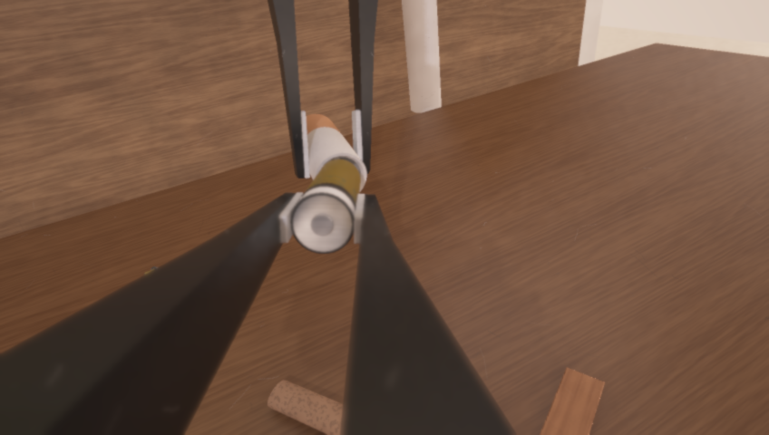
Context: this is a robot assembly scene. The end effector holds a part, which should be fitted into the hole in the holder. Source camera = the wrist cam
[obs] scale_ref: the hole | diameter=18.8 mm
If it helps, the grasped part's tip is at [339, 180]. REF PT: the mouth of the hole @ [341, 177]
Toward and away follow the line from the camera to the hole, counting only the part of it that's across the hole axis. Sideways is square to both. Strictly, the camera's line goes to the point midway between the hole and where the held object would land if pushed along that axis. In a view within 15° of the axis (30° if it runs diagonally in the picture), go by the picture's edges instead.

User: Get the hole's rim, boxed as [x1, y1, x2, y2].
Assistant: [320, 158, 361, 196]

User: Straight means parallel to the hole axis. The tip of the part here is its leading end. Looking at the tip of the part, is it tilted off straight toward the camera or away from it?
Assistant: Away

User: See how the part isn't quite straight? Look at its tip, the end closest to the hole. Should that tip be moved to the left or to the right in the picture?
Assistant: Left

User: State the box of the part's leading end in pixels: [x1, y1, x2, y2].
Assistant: [318, 159, 360, 201]

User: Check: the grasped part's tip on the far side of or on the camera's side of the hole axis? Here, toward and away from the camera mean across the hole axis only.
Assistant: camera's side

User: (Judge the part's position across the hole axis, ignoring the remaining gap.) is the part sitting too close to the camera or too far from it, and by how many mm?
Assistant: too close to the camera, 2.9 mm

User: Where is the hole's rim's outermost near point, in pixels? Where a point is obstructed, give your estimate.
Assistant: [331, 161]

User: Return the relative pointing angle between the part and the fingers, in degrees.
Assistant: 0

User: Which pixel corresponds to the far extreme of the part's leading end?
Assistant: [349, 199]

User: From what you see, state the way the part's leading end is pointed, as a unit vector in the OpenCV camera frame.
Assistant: [-0.03, -0.28, 0.96]

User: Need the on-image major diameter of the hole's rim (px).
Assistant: 42

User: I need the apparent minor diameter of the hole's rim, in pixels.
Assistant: 37

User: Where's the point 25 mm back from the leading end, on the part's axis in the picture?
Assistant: [334, 193]

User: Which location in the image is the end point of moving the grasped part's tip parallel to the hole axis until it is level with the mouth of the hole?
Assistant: [335, 174]
